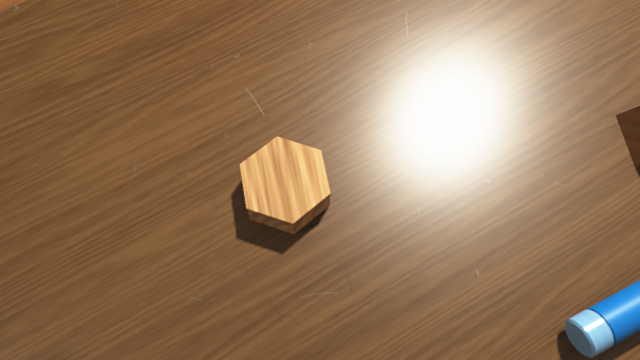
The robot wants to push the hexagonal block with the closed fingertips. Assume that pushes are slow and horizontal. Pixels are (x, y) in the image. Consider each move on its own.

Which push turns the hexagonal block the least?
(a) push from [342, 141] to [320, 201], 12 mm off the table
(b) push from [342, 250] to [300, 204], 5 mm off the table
(b)

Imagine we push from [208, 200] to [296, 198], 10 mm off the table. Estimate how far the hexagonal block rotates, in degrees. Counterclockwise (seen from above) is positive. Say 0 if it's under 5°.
39

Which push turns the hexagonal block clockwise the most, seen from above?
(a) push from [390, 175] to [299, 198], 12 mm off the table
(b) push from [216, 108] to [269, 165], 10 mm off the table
(a)
